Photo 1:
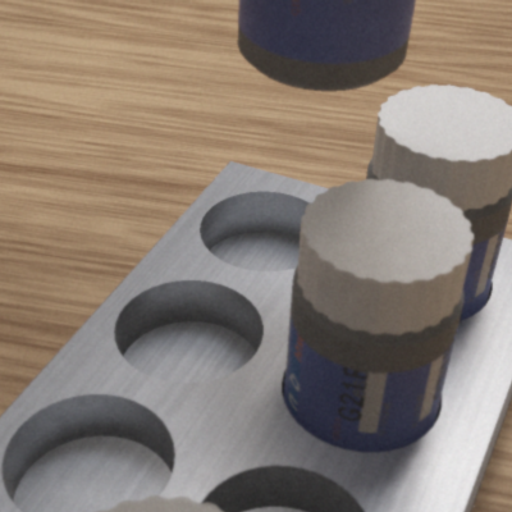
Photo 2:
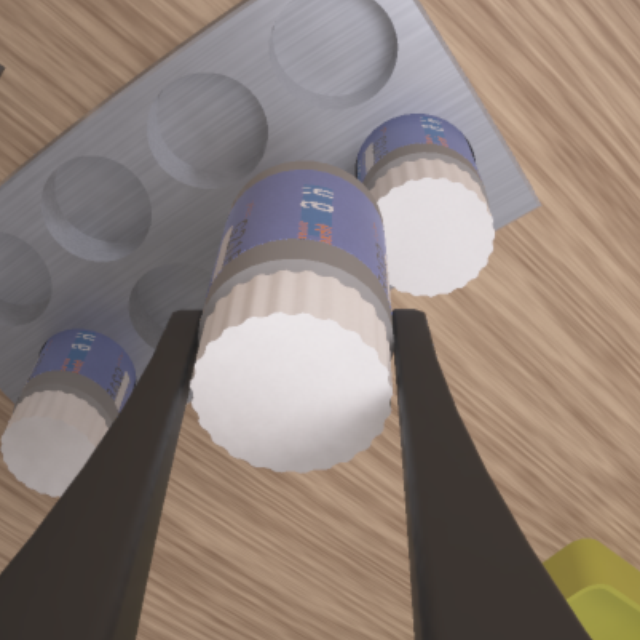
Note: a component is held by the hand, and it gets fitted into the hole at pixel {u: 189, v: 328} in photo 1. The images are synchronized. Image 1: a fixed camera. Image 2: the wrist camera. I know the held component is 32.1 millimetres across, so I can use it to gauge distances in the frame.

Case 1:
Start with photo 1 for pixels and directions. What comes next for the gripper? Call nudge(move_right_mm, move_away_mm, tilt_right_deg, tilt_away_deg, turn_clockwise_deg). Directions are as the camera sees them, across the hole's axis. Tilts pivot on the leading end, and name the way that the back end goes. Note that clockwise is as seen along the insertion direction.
nudge(-25.6, -14.5, -1, 1, 0)
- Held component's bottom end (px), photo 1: (320, 53)
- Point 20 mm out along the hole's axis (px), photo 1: (187, 259)
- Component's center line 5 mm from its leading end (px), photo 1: (323, 29)
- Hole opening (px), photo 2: (206, 131)
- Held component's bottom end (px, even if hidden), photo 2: (305, 229)
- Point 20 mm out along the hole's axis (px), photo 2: (194, 157)
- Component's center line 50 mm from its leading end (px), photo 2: (293, 374)
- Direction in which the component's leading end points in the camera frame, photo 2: [0.00, -0.55, 0.83]
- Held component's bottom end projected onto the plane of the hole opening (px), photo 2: (315, 135)
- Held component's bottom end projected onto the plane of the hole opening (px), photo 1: (301, 289)
